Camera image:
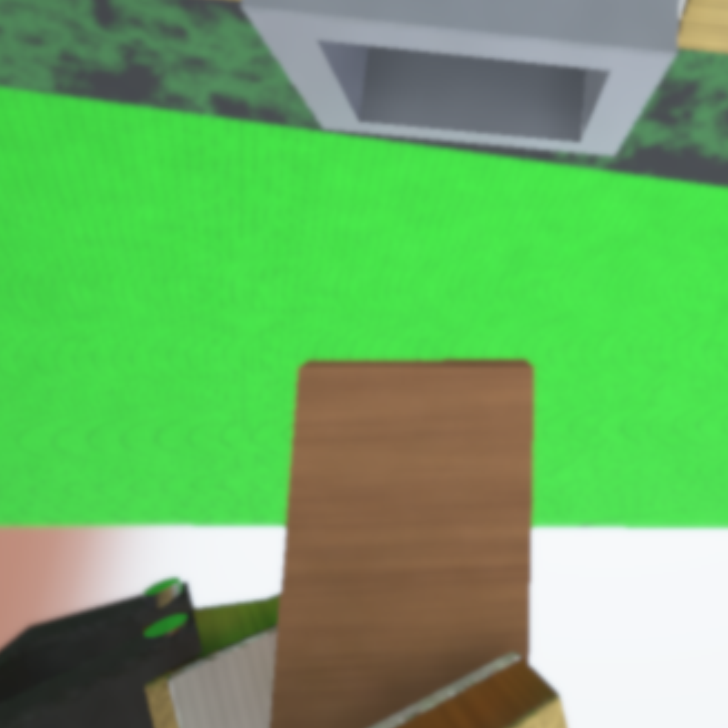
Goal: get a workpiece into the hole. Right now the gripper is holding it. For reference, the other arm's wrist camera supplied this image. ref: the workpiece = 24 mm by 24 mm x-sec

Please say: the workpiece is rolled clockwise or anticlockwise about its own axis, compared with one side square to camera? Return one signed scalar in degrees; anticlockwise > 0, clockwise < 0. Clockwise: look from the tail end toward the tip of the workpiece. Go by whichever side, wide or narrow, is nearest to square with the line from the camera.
2
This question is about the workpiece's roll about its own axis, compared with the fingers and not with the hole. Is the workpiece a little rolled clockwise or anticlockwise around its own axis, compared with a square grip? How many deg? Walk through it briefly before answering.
Across its tip, its midline runs from (323, 360) to (517, 360)
Square in the fingers, that would run from (324, 360) to (510, 360)
So it's rolled about 19° anticlockwise
Answer: 19° anticlockwise
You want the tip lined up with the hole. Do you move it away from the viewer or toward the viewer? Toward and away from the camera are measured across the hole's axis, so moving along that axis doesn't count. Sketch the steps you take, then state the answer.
Tip at (422, 360), hole at (469, 99)
Gap along the axis ≈ 29.9 mm
Pushed straight in, it lands at (448, 116)
Its miss has a component of 18.9 px away from the viewer
Scale that way ≈ 2.36 px/mm
Offset = 18.9 / 2.36 = 8.0 mm
Answer: Toward
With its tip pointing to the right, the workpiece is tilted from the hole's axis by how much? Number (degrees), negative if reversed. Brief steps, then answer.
Tip at (422, 360)
30 mm back along its center line: (409, 642)
If it were straight, that would be at (392, 642)
The difference has a component of 17.7 px to the right
At about 9.39 px/mm, that's 17.7 / 9.39 = 1.9 mm
Its tail end leans asin(1.9 / 30) = 4° that way, so its tip points to the left
Answer: -4
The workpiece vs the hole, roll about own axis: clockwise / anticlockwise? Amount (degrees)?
2° clockwise
